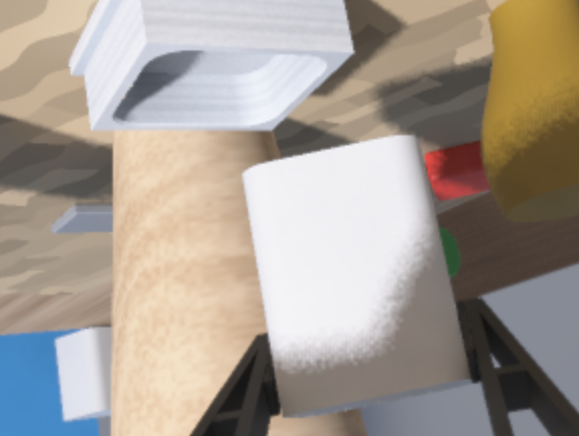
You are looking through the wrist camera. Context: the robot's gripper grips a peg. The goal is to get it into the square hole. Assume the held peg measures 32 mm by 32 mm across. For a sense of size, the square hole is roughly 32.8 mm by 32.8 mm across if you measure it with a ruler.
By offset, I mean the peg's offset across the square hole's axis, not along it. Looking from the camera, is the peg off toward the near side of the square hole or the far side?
Far side
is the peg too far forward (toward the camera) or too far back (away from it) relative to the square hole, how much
too far back, 5 mm
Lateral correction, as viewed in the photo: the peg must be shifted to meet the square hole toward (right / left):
Left
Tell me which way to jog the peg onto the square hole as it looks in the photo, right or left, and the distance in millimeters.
Left, 19 millimeters
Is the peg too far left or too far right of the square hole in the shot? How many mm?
Right, 19 mm
